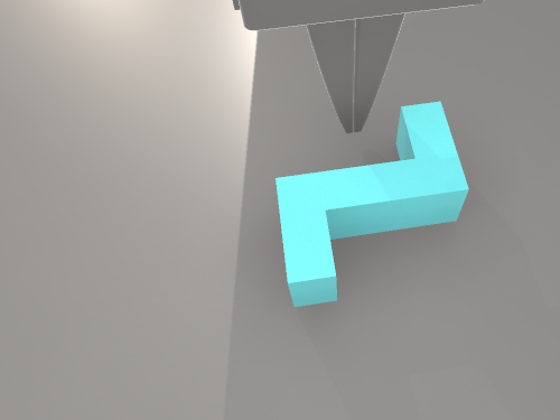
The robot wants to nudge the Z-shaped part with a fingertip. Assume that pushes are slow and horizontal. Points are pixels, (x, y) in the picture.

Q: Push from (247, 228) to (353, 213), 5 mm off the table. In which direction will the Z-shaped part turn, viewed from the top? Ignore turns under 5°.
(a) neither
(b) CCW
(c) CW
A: a
